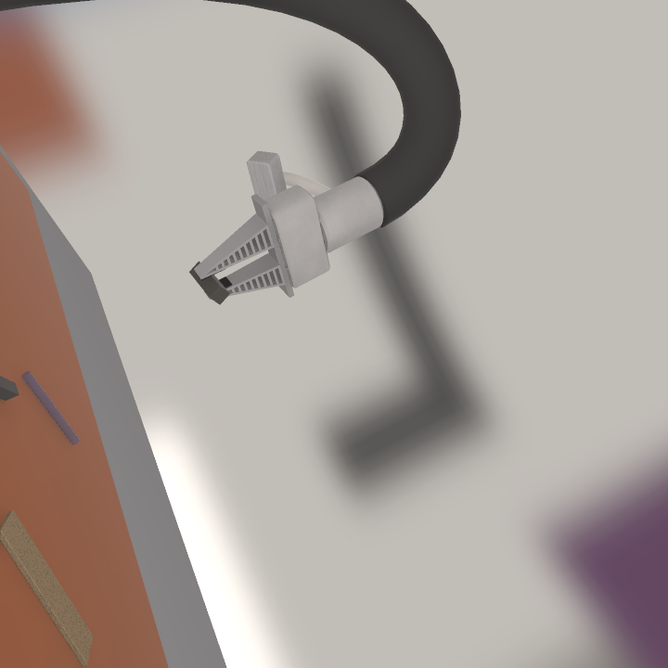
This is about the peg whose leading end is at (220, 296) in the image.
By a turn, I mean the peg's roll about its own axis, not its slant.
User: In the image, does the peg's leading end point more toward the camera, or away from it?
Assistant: toward
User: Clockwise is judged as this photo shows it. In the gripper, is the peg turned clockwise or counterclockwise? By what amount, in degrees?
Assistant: counterclockwise, 25°
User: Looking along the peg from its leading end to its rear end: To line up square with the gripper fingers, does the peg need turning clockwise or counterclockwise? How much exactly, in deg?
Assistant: clockwise, 25°
